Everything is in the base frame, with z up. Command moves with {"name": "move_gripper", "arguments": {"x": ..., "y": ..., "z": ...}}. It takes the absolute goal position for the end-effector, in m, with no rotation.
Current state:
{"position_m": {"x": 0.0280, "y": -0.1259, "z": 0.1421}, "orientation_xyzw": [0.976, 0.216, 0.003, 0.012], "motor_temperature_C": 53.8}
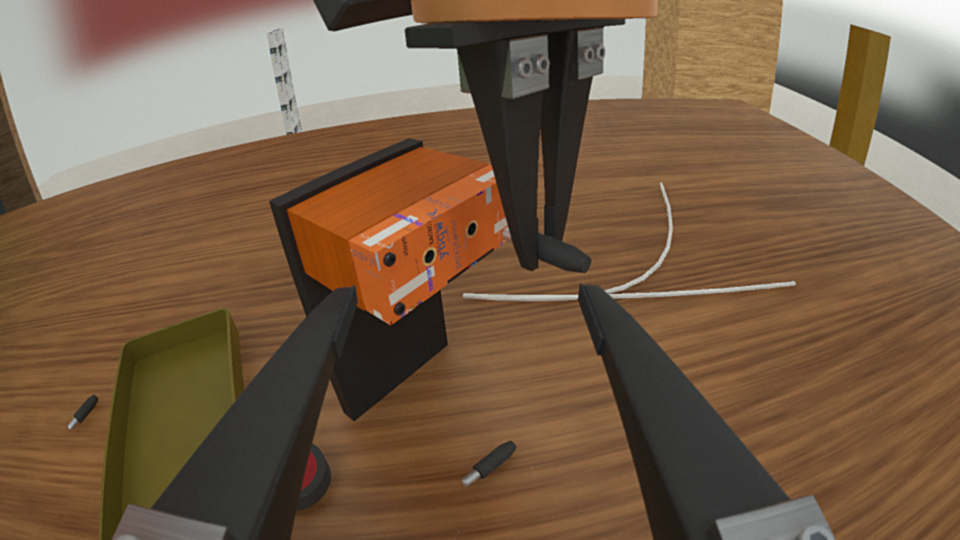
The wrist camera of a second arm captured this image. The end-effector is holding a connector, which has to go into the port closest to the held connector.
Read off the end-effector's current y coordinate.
-0.1259
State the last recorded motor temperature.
53.8 C
